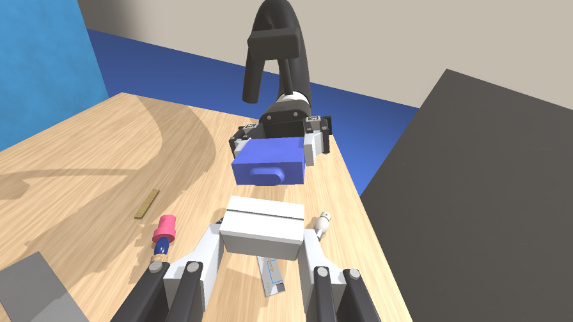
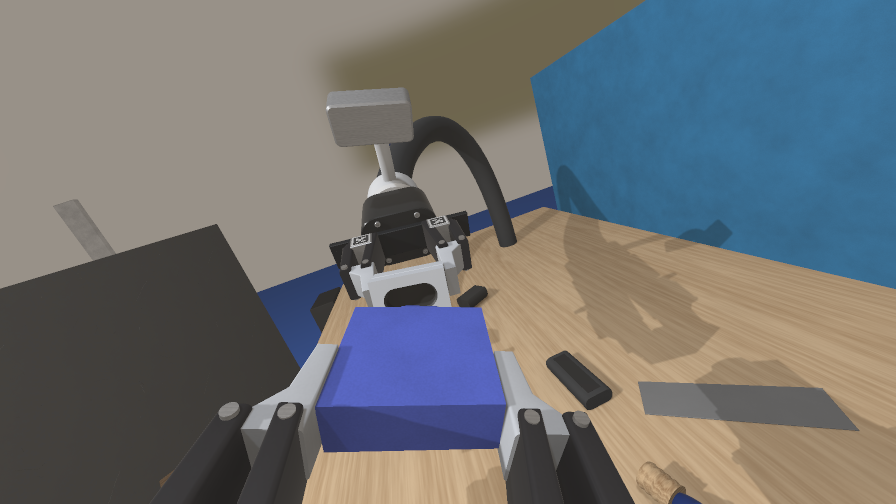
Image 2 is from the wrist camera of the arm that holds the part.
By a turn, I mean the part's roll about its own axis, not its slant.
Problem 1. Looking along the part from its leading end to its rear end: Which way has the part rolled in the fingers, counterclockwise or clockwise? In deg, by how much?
Clockwise, 3 degrees
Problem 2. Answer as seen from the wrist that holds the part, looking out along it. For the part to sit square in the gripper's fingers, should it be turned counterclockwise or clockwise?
Clockwise
